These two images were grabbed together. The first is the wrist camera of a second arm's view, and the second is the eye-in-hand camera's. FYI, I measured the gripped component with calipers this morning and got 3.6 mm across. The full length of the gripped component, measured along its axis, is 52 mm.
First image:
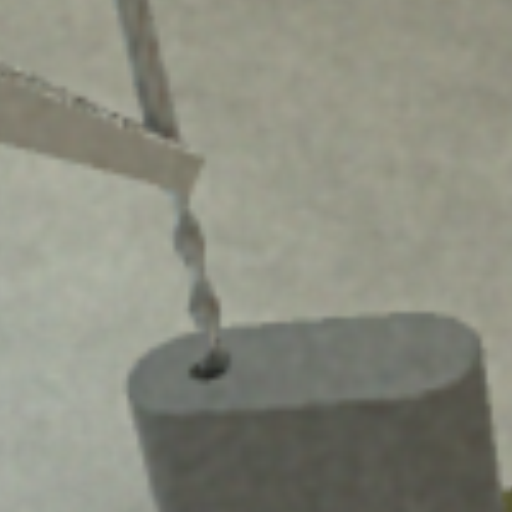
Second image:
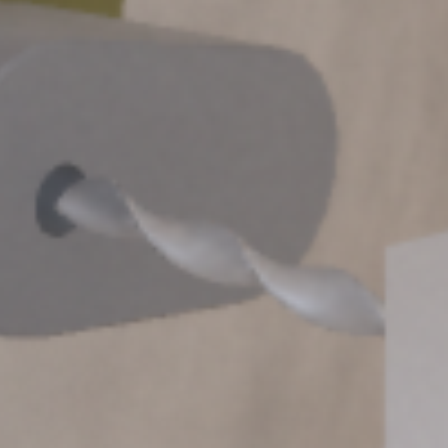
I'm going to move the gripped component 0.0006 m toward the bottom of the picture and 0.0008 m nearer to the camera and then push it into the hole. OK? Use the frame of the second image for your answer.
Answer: No. Swing the gripped component's back end 5° toward the top of the picture and 3° nearer to the camera, pivoting on its leading end. Then make that move, and guide it straight in.
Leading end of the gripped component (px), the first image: (216,365)
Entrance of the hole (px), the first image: (209,369)
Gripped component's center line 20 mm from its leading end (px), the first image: (183,220)
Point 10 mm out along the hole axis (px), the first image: (191,295)
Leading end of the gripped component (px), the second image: (75,194)
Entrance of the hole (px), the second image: (62,200)
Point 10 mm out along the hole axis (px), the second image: (180,235)
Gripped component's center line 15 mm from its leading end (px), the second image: (259,269)
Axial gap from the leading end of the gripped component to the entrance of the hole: 0.0002 m
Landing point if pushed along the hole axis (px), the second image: (72,194)
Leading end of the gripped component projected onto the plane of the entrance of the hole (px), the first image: (217,367)

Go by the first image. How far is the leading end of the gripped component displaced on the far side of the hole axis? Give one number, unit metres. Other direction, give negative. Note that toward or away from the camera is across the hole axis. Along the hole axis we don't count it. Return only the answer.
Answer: 0.0001

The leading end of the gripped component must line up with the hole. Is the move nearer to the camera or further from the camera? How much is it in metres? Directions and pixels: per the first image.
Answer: Nearer, 0.0001 m
